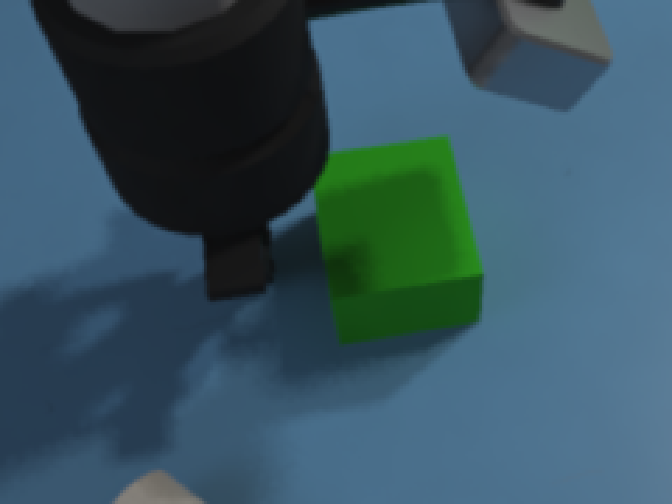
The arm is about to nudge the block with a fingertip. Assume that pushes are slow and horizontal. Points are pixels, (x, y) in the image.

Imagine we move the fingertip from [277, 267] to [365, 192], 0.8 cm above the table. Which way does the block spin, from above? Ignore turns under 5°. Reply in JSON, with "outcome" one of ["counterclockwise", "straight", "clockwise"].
{"outcome": "clockwise"}
